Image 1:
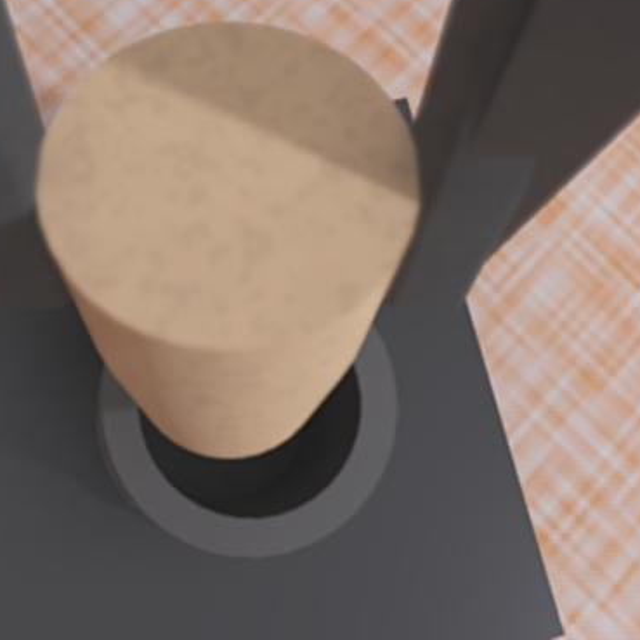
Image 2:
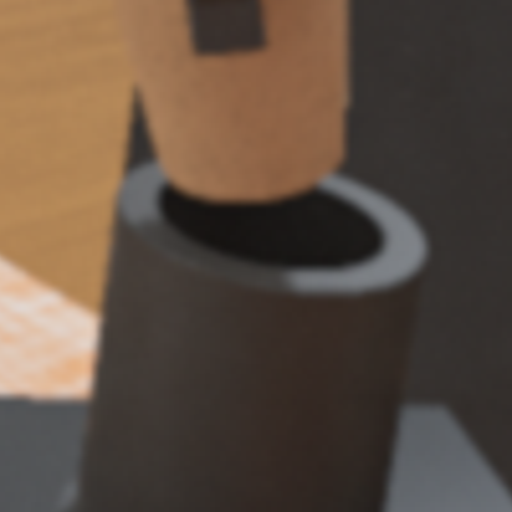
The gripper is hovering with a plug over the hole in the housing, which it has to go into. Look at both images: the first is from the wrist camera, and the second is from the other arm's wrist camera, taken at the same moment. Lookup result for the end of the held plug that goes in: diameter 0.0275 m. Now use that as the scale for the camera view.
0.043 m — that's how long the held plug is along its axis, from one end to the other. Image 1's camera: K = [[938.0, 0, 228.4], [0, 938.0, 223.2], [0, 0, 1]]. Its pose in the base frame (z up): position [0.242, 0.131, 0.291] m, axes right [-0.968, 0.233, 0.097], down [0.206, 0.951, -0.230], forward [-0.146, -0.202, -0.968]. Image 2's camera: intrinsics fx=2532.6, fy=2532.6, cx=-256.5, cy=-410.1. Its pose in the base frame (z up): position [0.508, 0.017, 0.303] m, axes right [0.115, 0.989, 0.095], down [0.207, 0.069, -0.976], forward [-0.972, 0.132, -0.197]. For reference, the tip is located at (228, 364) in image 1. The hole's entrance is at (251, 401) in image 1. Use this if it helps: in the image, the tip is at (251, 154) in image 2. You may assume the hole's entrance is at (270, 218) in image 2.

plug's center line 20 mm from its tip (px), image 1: (228, 294)
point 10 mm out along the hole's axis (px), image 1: (261, 397)
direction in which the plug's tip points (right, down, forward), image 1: [0.00, 0.47, 0.88]
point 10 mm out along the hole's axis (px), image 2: (281, 143)
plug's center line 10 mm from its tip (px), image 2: (241, 80)
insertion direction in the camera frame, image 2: [-0.09, 0.98, 0.20]
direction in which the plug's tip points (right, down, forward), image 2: [0.18, 0.95, 0.25]
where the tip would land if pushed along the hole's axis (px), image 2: (241, 227)
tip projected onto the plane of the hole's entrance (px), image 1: (221, 370)
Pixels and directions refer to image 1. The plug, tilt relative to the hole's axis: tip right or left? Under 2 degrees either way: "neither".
right
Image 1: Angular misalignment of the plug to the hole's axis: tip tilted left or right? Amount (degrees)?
5 degrees right
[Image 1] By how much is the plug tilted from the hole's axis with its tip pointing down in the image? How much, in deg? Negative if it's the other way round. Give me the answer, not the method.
15
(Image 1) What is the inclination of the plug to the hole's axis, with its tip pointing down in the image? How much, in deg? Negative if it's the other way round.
15
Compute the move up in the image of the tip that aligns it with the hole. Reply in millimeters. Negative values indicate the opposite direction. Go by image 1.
-3.9
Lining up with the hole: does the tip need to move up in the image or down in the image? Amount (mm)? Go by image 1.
3.9 mm down
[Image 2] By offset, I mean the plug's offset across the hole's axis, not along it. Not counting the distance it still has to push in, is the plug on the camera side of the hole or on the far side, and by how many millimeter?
On the camera side, 4.3 mm.
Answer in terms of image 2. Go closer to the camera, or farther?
Farther.
